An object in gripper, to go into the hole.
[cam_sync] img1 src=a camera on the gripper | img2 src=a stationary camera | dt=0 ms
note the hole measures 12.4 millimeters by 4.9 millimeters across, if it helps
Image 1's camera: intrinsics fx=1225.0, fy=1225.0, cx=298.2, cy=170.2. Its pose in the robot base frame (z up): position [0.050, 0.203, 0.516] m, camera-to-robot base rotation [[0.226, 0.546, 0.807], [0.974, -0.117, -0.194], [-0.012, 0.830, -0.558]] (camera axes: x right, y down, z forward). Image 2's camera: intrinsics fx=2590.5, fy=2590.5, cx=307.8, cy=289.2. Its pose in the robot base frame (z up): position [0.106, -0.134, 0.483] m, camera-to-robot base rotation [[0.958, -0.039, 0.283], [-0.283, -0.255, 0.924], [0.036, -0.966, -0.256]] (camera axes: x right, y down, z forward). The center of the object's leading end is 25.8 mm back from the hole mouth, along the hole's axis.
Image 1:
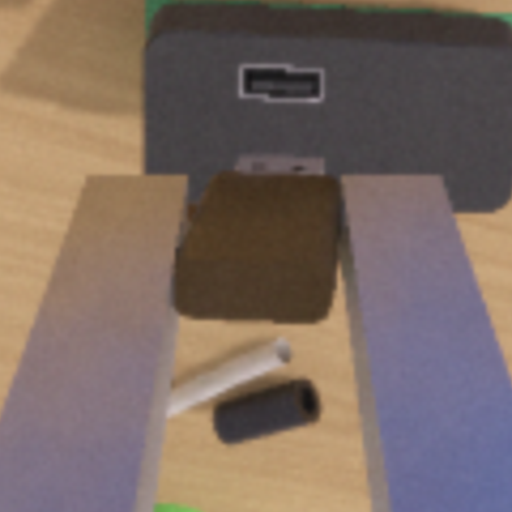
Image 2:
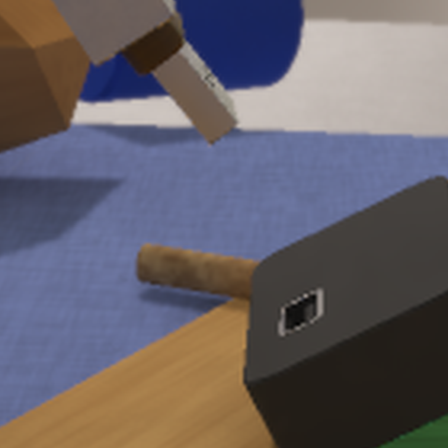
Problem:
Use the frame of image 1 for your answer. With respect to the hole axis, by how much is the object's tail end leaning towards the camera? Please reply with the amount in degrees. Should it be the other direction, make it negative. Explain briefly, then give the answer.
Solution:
If it were straight, the object would be seen about 28° from end-on
It's seen about 17° from end-on
Its tail end leans 28 - 17 = 11° nearer to the camera, so its tip points further from the camera
Answer: 11
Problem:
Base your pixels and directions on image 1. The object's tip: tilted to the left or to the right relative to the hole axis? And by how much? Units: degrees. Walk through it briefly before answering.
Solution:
Tip at [281, 171]
30 mm back along its center line: [263, 245]
If it were straight, that would be at [283, 289]
The difference has a component of 19.2 px to the left
At about 8.59 px/mm, that's 19.2 / 8.59 = 2.2 mm
Its tail end leans asin(2.2 / 30) = 4° that way, so its tip points to the right
Answer: 4° right
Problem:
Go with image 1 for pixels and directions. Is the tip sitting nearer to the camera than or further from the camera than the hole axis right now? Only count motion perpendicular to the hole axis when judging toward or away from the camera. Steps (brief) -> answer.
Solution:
Image 1: tip at [281, 171], hole at [282, 83]
Image 2: tip at [222, 123], hole at [301, 312]
Let g be the gap along the axis, d the offset away from image 1's camera, and s the offset to the right in image 1
s ≈ -0.3 mm
In image 1 it looks 12.2 mm out along the axis: 0.4 g + 0.92 d = 12.2
In image 2 it looks 25.0 mm out along the axis: 0.97 g - 0.01 d + 0.23 s = 25.0
Solving: g = 25.9 mm, d = 2.0 mm
Answer: further
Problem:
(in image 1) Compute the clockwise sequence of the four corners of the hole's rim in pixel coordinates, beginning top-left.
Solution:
[243, 67], [322, 70], [320, 99], [242, 95]
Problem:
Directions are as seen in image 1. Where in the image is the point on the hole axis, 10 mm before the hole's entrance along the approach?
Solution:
[282, 110]
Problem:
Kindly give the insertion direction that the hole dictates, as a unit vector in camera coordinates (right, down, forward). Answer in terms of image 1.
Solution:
[-0.02, -0.46, 0.89]
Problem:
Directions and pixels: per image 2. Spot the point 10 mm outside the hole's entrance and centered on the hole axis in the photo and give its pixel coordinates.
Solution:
[265, 242]
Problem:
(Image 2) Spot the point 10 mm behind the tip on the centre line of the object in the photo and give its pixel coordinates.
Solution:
[172, 60]
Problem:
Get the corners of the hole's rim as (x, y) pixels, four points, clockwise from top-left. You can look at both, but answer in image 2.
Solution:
[284, 307], [318, 291], [318, 317], [283, 334]
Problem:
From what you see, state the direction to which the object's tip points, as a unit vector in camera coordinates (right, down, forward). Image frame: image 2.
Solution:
[0.60, 0.75, 0.29]
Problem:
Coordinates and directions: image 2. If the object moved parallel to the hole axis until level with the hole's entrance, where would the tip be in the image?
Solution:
[316, 305]
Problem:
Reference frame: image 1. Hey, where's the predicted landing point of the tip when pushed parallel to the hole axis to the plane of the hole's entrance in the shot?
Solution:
[280, 95]
